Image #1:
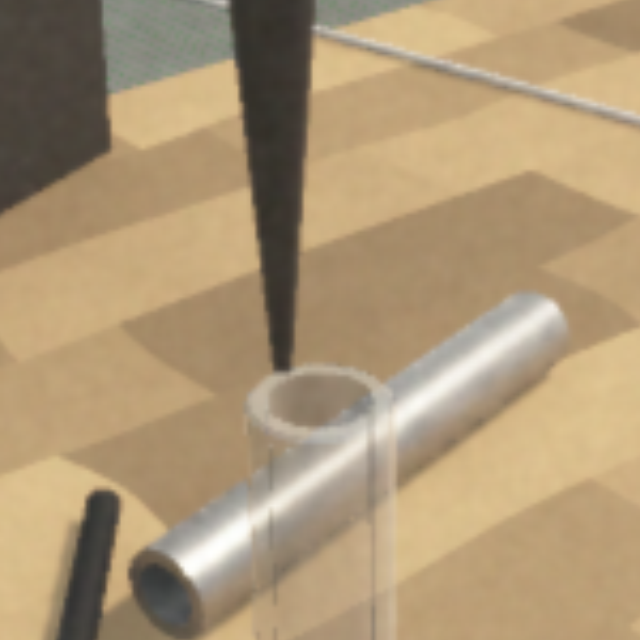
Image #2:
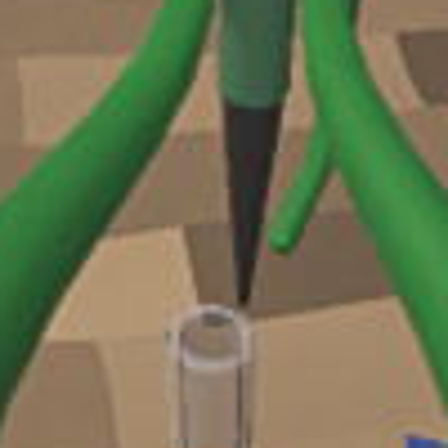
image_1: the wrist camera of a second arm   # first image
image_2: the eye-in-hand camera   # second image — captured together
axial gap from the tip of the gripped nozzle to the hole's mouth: 5.5 mm
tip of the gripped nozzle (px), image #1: (282, 368)
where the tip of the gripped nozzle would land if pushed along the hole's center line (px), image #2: (242, 326)
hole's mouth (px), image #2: (211, 337)
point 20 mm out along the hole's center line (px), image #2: (211, 248)
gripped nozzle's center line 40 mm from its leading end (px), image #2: (253, 95)
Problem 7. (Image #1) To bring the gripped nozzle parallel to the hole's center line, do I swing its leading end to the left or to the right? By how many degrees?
0°
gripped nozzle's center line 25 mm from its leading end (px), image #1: (274, 83)
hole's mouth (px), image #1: (319, 399)
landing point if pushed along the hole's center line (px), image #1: (284, 426)
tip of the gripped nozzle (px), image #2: (243, 303)
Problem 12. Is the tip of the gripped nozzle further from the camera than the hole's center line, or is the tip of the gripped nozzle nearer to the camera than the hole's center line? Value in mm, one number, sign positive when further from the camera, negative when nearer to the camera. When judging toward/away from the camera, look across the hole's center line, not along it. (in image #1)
-4.0
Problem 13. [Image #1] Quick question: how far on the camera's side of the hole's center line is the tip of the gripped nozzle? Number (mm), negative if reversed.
4.0
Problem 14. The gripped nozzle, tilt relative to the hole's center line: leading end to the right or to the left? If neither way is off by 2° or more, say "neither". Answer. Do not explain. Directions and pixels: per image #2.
neither
